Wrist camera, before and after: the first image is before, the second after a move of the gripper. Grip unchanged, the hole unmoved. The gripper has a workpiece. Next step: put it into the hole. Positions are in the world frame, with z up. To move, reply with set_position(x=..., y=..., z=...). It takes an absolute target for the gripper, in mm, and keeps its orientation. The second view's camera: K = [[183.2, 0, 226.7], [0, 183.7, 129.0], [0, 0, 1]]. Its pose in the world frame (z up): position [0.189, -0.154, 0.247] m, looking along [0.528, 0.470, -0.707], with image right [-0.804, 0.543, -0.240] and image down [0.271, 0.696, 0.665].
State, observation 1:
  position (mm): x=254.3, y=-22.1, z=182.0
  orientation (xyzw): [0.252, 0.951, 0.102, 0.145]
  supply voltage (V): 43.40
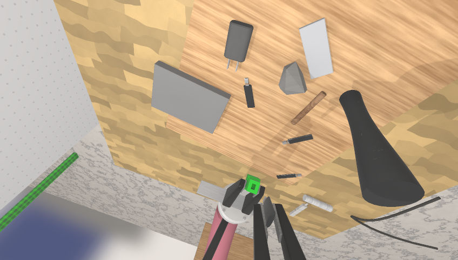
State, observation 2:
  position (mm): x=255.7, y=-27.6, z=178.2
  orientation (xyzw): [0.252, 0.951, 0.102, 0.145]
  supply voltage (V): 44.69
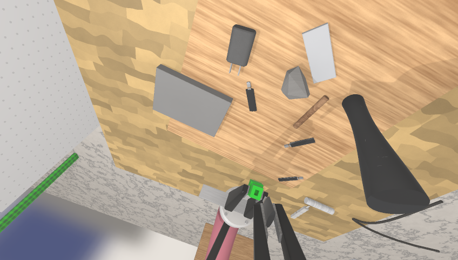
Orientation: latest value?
[0.252, 0.951, 0.102, 0.145]
